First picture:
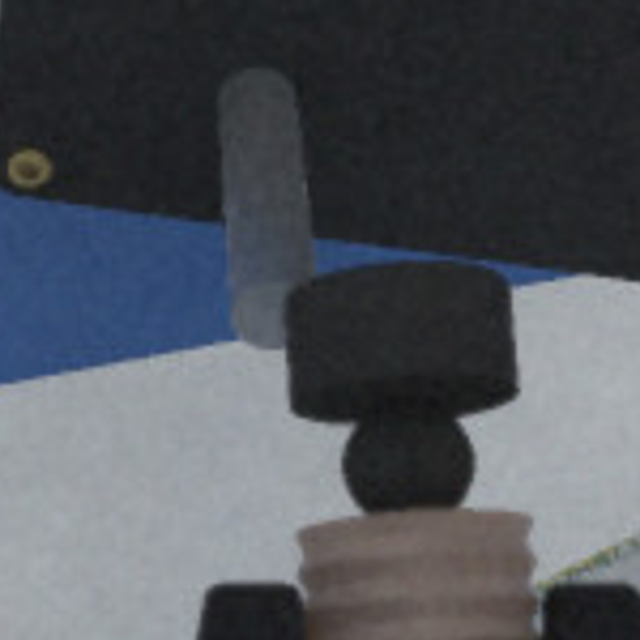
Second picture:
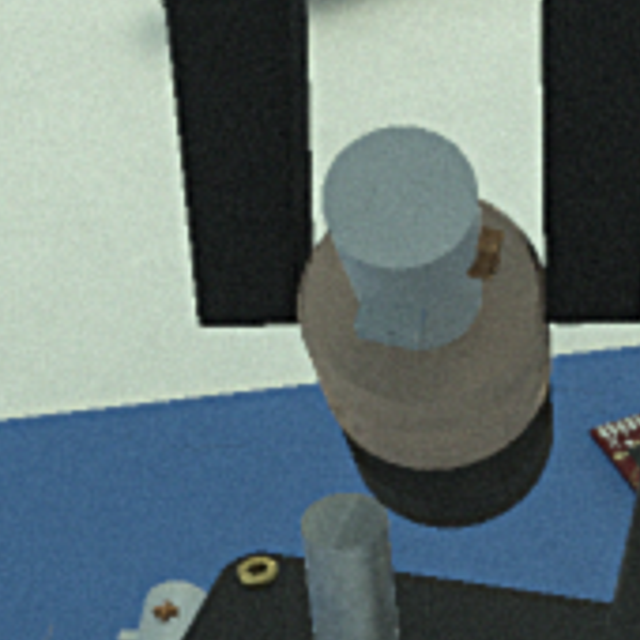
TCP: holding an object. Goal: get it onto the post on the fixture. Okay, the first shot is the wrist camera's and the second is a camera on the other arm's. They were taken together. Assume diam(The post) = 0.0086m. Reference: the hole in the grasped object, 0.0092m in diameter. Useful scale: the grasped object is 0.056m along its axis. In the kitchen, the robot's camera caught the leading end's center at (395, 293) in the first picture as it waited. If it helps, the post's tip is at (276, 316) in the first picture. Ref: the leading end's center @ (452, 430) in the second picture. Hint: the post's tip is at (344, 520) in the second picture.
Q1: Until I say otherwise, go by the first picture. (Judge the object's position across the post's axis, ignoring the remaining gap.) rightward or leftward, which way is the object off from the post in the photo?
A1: rightward
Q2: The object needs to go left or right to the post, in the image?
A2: Left
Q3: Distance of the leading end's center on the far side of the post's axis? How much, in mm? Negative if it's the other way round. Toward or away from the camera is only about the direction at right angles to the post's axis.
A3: -5.6
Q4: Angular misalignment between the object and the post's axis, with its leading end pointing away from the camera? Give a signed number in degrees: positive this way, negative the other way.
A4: -34
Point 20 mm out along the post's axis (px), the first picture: (289, 464)
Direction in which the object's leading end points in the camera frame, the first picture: [-0.05, -0.98, 0.20]
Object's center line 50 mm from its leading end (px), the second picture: (407, 230)
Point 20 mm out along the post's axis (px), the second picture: (327, 354)
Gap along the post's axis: 5.7 mm
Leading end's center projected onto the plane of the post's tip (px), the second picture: (455, 475)
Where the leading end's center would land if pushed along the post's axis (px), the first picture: (389, 254)
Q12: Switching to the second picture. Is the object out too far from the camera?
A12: Yes
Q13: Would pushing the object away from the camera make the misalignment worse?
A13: Yes
